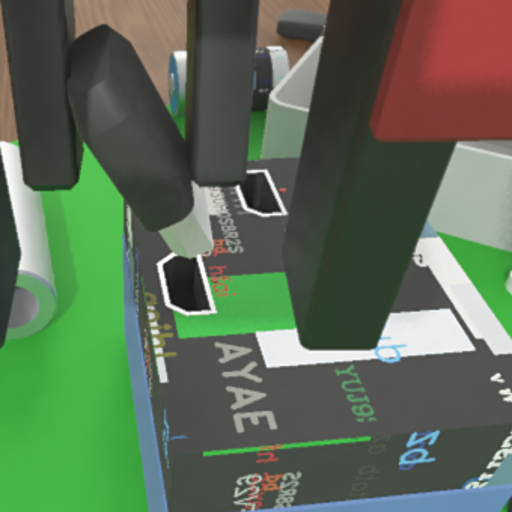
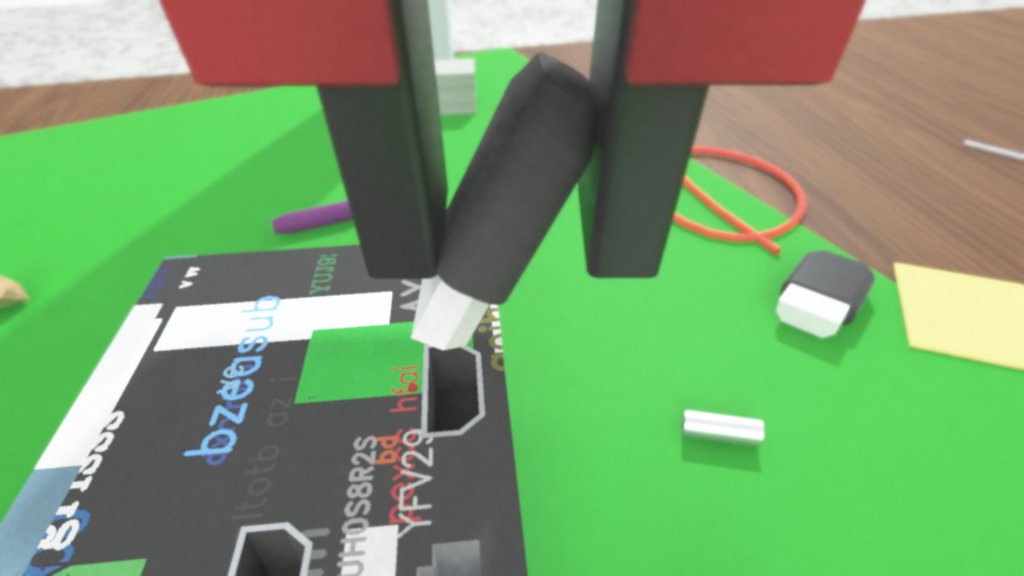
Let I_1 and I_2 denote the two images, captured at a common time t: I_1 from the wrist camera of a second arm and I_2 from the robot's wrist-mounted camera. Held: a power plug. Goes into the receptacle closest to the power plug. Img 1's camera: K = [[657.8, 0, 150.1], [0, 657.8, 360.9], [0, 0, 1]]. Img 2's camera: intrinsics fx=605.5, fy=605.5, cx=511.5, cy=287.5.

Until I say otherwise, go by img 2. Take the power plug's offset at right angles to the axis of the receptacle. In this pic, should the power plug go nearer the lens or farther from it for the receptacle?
Nearer
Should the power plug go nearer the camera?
Yes
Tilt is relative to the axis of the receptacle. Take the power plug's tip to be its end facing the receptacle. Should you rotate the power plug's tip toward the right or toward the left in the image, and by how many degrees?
Toward the right, 28.8°
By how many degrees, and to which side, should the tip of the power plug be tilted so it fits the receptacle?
28.8° to the right
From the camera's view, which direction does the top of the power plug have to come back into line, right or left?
Left
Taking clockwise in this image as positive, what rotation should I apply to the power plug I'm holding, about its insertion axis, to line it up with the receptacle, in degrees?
-5.3°
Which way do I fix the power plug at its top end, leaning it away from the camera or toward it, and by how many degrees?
Toward the camera, 1.5°
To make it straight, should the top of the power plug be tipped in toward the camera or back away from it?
It should be tipped 1.5 degrees in toward the camera.
